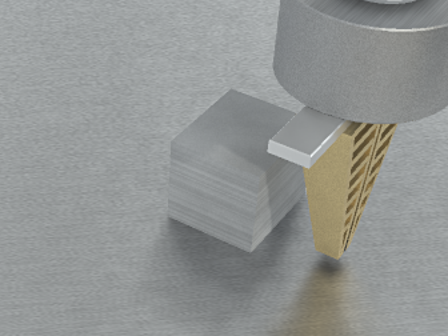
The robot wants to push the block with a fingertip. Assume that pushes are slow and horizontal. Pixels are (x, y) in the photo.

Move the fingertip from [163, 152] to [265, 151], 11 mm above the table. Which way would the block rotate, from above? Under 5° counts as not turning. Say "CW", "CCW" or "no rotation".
CW
